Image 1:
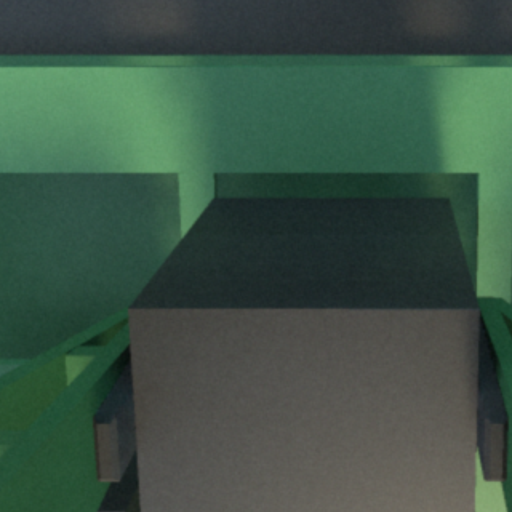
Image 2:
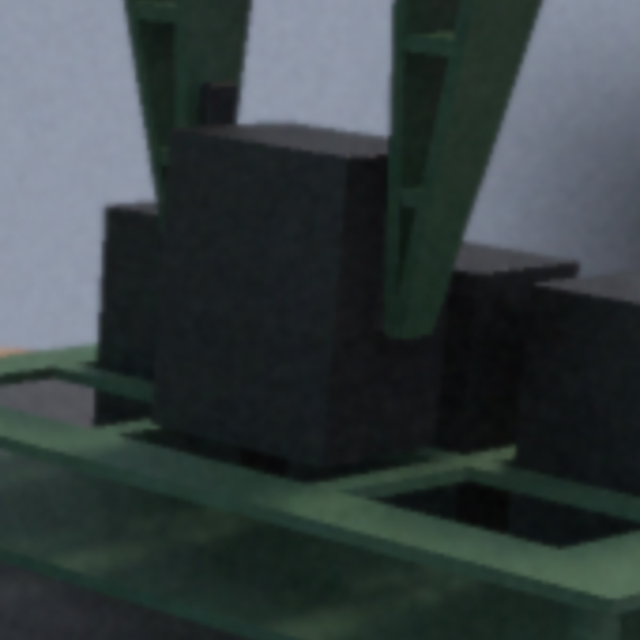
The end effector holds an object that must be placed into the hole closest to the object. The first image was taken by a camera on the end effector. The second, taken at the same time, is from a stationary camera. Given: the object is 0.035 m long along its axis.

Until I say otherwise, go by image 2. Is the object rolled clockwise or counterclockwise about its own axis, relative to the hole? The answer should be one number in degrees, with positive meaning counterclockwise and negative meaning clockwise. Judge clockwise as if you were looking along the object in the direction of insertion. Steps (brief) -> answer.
Across its leading end, its midline runs from (208, 415) to (379, 457)
Matched to the hole, that would run from (208, 415) to (379, 457)
So it's rolled about 0°
=> 0
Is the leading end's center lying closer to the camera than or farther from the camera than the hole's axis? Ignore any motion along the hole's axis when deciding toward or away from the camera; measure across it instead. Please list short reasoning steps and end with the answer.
Image 2: leading end at (291, 435), hole at (276, 447)
Image 1: leading end at (332, 280), hole at (347, 271)
Let g be the gap along the axis, d the offset away from image 2's camera, and s the offset to the right in image 2
s ≈ 1.7 mm
In image 2 it looks 1.5 mm out along the axis: 0.98 g + 0.21 d = 1.5
In image 1 it looks -1.6 mm across the axis (right is positive): 0.74 d - 0.67 s = -1.6
Solving: g = 1.7 mm, d = -0.6 mm
=> closer
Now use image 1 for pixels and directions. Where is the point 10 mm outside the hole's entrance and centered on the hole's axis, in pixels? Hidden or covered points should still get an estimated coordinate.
(343, 301)
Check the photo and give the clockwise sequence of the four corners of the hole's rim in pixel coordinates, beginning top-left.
(213, 172), (479, 172), (475, 364), (221, 364)
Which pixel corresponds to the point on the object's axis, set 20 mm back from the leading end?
(319, 351)
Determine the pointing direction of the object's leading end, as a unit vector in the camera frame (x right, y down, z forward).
[0.00, -0.21, 0.98]
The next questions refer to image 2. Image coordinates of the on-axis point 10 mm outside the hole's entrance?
(283, 364)
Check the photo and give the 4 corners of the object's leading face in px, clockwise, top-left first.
(150, 424), (263, 406), (434, 447), (322, 467)
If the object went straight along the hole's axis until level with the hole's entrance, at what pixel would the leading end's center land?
(290, 449)
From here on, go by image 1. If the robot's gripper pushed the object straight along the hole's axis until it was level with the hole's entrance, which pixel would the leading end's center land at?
(333, 276)
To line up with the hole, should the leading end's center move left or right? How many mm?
1.6 mm right
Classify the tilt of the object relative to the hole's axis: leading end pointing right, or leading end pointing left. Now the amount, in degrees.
0°
